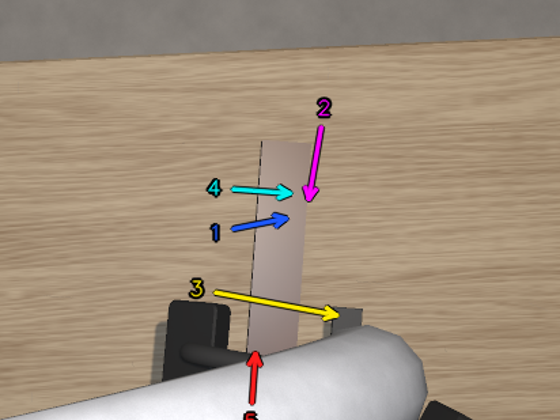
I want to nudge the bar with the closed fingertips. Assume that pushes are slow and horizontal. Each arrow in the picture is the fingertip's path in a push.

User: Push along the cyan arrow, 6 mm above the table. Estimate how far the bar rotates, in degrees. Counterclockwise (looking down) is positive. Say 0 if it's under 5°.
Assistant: -15
